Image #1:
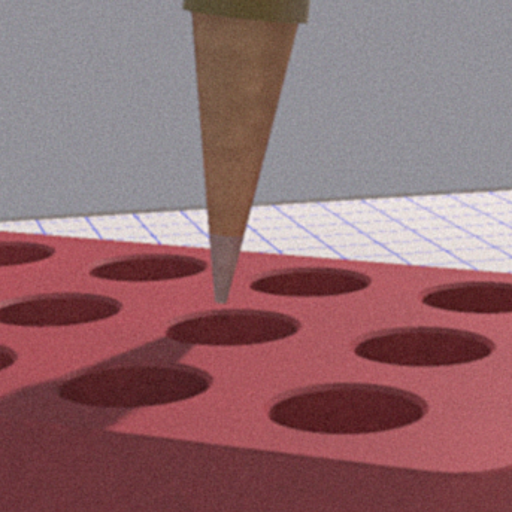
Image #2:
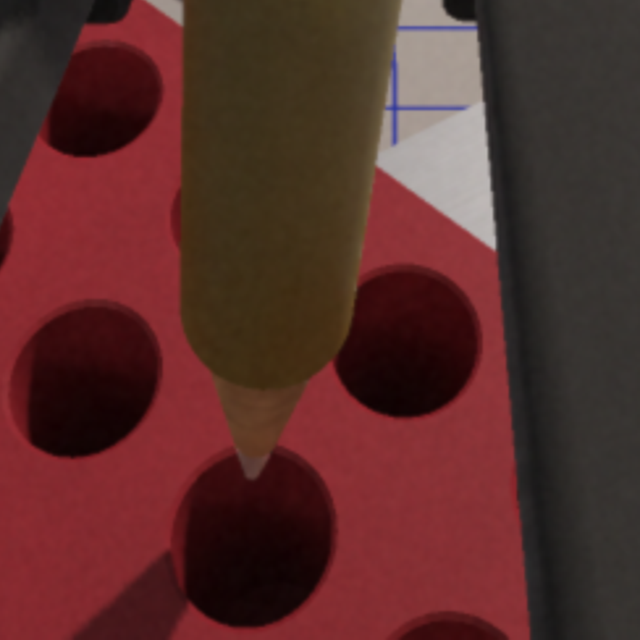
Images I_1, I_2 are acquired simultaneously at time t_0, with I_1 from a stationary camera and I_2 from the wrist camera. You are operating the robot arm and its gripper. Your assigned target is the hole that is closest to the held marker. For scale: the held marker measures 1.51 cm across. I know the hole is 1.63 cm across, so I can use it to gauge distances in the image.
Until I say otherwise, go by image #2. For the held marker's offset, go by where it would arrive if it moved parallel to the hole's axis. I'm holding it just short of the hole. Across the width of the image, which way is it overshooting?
To the right.
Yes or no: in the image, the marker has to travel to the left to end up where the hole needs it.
Yes
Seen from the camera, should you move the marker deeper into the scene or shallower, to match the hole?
Shallower
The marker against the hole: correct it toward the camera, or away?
toward the camera
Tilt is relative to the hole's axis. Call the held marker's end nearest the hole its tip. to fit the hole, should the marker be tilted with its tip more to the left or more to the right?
right
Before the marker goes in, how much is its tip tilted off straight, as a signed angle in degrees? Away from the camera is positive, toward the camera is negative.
+2°
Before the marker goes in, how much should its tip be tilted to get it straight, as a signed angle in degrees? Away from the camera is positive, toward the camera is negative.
-2°
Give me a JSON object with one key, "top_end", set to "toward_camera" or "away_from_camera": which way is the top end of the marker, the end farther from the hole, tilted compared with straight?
{"top_end": "toward_camera"}
